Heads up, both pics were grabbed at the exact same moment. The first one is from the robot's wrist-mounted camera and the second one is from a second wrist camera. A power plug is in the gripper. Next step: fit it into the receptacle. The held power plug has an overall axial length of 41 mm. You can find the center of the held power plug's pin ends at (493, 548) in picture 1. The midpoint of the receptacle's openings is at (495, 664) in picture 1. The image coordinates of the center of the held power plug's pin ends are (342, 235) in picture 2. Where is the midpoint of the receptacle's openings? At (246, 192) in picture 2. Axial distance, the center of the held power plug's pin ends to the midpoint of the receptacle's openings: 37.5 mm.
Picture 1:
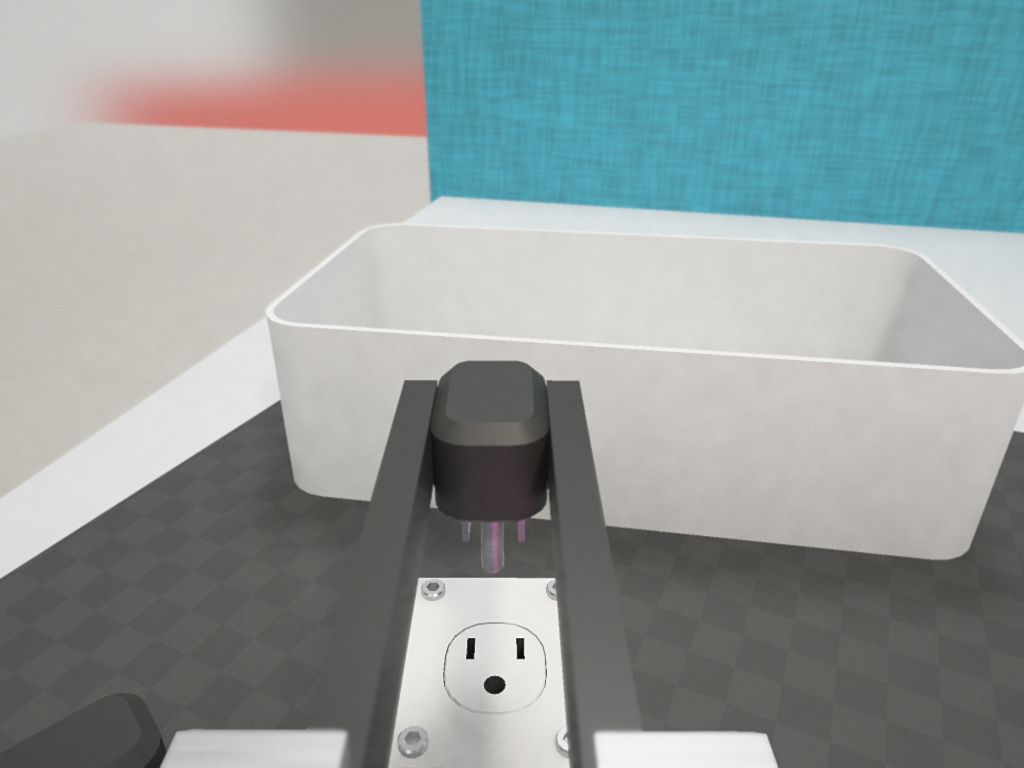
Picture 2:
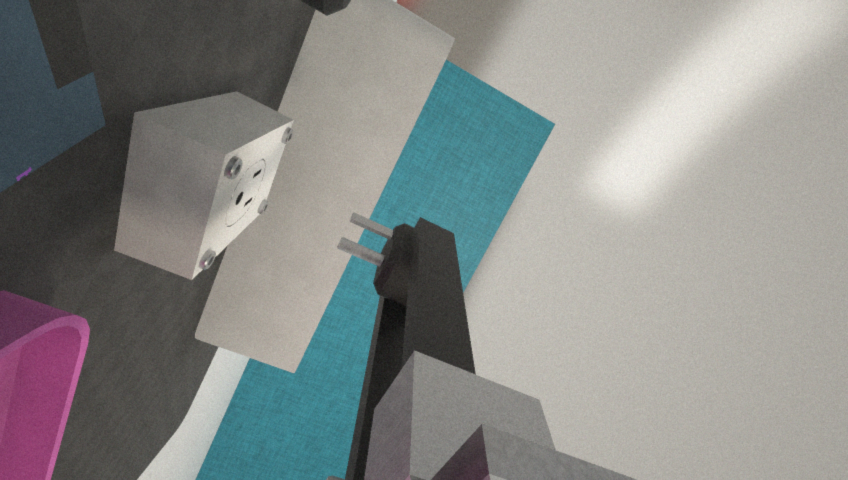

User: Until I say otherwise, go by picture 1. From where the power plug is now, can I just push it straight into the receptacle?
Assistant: Yes. It's lined up and straight, so guide it straight in.
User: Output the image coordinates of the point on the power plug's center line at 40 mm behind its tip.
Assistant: (490, 393)
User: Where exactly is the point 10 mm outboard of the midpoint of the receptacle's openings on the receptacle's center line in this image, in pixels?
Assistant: (494, 636)
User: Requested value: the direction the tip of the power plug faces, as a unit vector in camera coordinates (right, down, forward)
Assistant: [0.00, 0.89, 0.46]
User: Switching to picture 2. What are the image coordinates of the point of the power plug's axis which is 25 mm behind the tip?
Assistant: (400, 261)
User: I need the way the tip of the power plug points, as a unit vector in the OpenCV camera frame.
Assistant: [-0.89, -0.41, -0.21]
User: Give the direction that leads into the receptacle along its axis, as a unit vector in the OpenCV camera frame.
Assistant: [-0.89, -0.41, -0.21]
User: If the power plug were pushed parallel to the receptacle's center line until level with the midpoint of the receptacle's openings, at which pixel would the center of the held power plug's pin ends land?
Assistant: (246, 192)
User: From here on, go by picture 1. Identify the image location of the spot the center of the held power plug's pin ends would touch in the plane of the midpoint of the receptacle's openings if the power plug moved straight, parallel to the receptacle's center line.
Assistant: (495, 665)
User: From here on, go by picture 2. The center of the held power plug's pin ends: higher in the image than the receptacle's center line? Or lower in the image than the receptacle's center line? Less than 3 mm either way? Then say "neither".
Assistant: neither
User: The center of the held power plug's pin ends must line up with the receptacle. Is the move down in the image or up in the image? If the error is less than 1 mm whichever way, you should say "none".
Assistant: none
